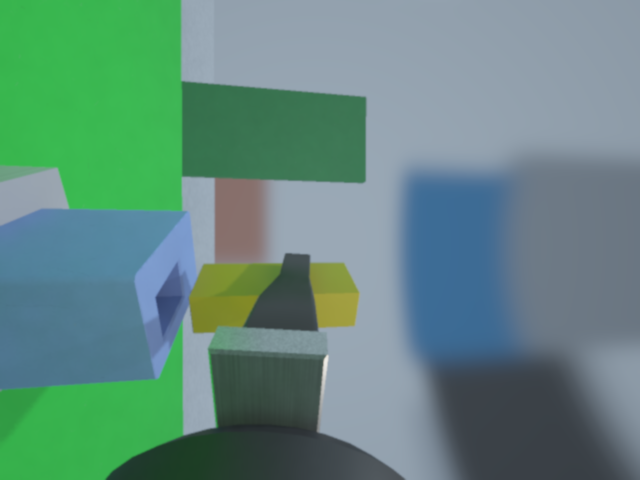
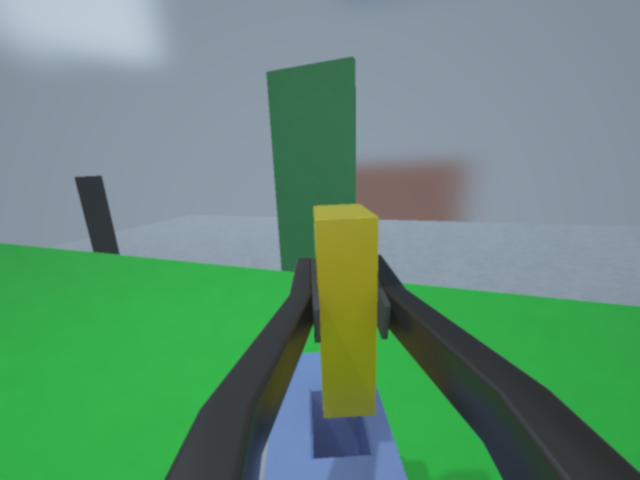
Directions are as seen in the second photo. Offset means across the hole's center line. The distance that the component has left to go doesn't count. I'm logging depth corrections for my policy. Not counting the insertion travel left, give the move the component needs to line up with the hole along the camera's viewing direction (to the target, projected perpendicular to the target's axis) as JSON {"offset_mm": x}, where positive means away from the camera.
{"offset_mm": -5.5}
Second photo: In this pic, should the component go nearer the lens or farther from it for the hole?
Nearer
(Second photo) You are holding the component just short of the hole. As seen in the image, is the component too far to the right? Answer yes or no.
Yes
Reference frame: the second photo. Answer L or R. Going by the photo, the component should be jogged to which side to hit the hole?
L
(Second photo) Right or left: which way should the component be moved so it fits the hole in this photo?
left
